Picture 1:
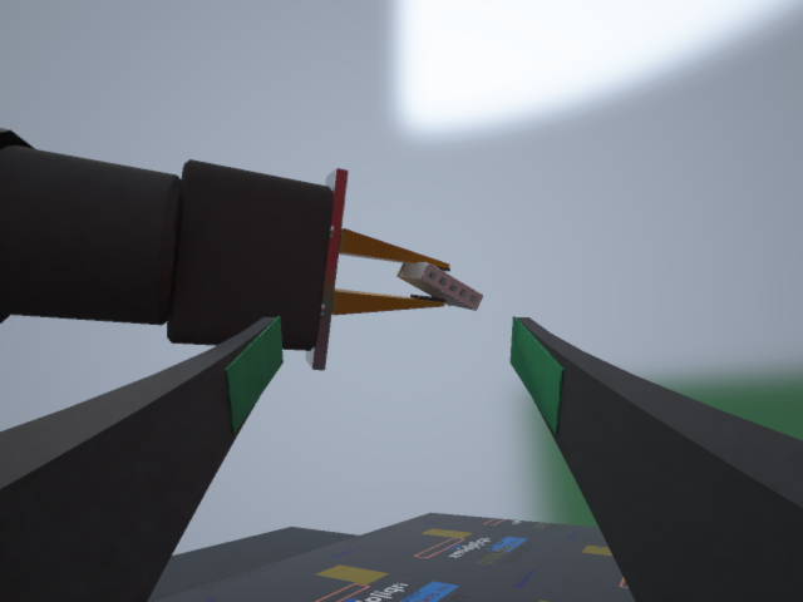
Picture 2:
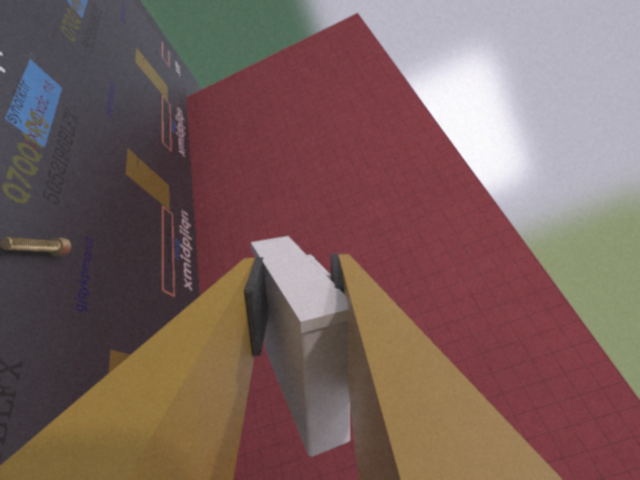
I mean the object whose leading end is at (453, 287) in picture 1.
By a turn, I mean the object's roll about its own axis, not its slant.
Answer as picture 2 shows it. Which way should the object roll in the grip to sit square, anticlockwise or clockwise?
clockwise
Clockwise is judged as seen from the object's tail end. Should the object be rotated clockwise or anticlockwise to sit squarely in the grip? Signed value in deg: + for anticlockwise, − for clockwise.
-21
